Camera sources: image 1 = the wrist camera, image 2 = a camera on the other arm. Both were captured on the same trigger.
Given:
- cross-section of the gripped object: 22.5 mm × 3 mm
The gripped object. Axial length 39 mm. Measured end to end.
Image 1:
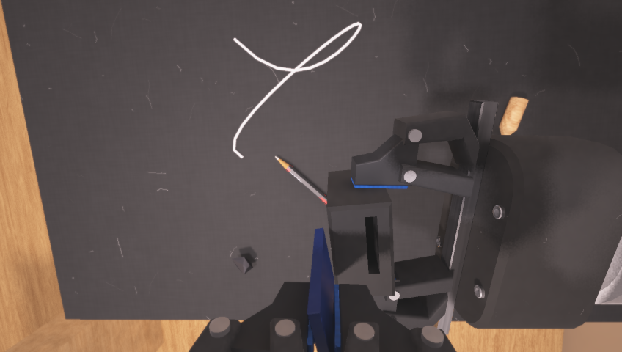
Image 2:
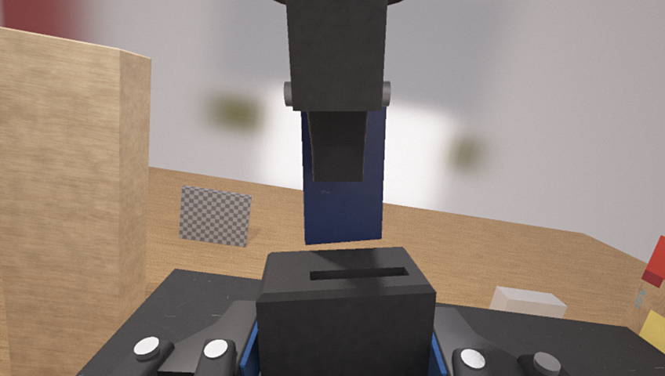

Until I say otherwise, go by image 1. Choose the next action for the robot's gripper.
Twist the gripped object 4.6° clockwise, as seen from its back end. Shift the gripped object 17.3 mm right and 1.8 mm closer to the camera. Then guide it straight in.

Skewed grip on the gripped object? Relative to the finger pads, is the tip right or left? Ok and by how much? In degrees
0.0°

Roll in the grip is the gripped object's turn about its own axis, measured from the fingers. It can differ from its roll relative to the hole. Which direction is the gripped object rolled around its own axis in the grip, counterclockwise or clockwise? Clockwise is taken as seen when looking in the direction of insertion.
Counterclockwise
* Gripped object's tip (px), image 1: (325, 255)
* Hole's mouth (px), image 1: (372, 246)
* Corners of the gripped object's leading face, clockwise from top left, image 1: (314, 228), (323, 227), (334, 279), (326, 280)
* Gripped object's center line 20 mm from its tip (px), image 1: (324, 294)
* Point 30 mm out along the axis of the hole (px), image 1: (387, 309)
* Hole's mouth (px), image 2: (359, 273)
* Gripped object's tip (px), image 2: (343, 240)
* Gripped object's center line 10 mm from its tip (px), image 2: (343, 208)
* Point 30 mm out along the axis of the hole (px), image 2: (361, 148)
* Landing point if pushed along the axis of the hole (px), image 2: (343, 243)
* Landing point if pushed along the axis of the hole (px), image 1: (325, 253)
